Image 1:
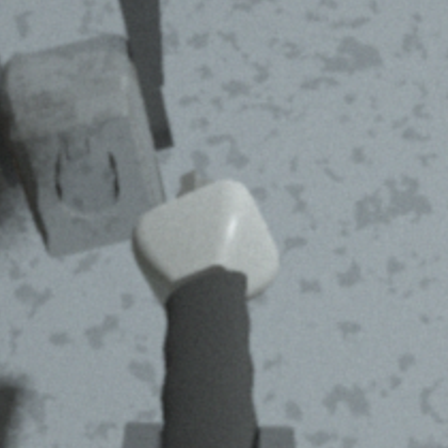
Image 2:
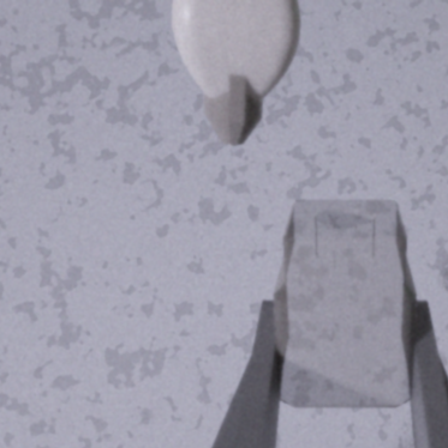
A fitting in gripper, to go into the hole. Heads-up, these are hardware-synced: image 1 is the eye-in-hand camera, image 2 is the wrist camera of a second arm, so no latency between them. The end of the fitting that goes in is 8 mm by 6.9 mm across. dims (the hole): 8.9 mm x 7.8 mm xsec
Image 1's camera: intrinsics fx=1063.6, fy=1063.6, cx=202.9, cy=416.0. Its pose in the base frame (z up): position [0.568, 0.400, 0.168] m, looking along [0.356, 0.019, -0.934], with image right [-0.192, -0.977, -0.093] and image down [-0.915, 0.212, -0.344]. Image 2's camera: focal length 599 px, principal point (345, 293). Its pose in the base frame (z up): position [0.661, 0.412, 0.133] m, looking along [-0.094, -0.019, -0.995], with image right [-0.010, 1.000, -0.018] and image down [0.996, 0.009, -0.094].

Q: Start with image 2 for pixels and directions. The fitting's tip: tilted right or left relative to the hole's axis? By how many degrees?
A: left, 6.1°
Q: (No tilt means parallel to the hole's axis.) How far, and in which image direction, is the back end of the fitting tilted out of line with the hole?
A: 6.1° to the right
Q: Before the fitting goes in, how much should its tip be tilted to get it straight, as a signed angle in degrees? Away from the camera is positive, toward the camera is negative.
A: -2.7°
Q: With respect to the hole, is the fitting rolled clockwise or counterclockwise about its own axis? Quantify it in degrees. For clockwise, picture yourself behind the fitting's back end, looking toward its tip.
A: counterclockwise, 13.2°
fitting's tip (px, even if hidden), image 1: (204, 193)
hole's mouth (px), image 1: (87, 189)
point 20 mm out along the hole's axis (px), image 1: (94, 273)
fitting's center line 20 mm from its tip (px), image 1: (205, 283)
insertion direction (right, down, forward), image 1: [-0.12, -0.62, 0.77]
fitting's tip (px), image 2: (232, 142)
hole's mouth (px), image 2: (345, 216)
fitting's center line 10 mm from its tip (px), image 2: (235, 55)
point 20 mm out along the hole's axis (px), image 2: (345, 50)
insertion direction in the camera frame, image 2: [0.00, 0.91, 0.41]
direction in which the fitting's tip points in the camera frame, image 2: [-0.11, 0.89, 0.44]
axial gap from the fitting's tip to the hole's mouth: 9.7 mm
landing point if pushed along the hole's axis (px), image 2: (238, 217)
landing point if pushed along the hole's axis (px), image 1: (195, 157)
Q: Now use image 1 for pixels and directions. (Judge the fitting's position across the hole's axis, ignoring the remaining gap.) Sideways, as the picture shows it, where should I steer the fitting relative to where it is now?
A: Further left
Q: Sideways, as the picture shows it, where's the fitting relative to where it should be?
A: Too far right
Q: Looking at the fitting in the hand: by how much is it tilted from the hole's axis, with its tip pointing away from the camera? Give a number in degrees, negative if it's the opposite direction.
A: +1.6
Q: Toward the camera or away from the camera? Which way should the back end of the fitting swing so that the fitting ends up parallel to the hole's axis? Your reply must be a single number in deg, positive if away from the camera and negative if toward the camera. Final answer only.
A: +1.6
